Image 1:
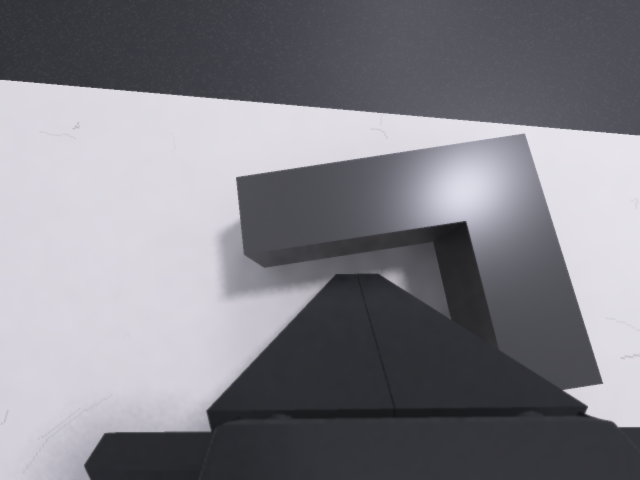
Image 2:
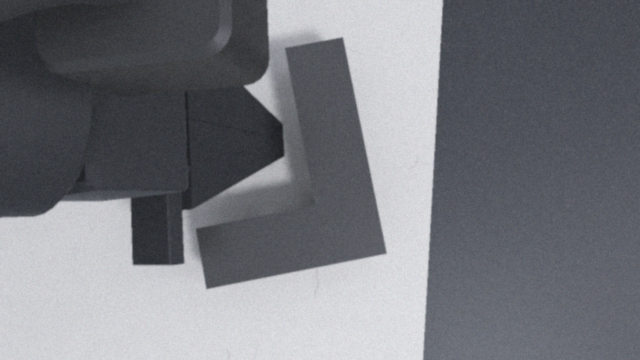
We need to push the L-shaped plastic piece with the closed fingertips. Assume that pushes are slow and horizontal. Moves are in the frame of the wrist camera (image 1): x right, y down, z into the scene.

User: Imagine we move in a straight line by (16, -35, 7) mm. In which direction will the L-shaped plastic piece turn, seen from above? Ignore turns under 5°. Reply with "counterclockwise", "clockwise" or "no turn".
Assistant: clockwise

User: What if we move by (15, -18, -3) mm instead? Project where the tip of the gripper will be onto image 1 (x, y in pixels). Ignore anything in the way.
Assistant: (400, 228)
